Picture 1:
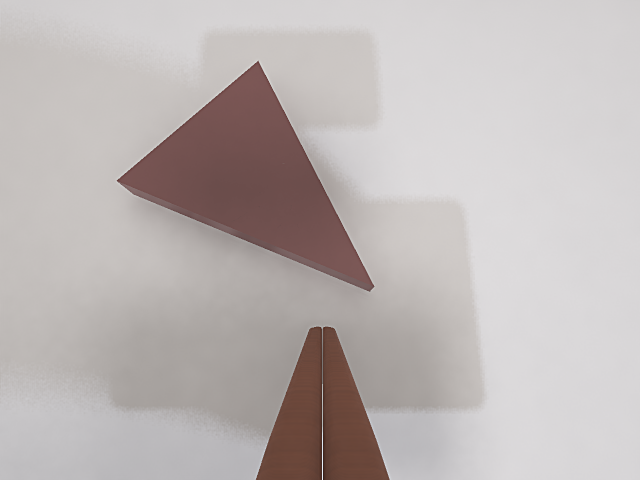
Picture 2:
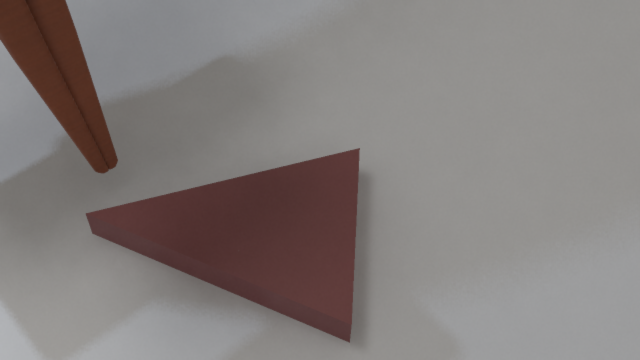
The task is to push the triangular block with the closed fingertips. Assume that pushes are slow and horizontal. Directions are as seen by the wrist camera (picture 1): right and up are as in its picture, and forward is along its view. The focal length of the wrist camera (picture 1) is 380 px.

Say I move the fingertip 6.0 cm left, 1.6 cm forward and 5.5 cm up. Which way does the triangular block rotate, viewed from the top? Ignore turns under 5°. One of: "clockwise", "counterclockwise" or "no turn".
clockwise

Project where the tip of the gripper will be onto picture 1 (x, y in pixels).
(170, 181)
